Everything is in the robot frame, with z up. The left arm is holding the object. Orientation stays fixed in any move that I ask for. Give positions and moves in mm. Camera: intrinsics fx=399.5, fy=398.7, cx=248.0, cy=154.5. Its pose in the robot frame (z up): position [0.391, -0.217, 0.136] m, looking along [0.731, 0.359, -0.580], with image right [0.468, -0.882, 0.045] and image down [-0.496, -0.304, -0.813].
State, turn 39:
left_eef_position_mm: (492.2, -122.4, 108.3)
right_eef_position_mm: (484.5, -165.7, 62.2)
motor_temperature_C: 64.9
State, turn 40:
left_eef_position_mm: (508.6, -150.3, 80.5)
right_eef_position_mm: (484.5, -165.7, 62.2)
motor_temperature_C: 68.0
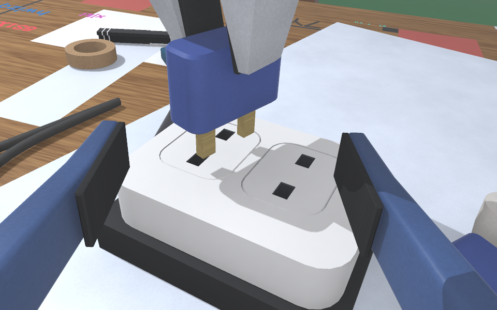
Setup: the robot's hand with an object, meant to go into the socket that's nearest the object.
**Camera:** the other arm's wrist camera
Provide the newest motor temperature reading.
68.0 C
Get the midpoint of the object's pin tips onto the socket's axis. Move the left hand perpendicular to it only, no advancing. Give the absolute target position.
(512.8, -140.7, 80.5)
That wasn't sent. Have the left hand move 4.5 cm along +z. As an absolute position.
(508.6, -150.3, 125.5)
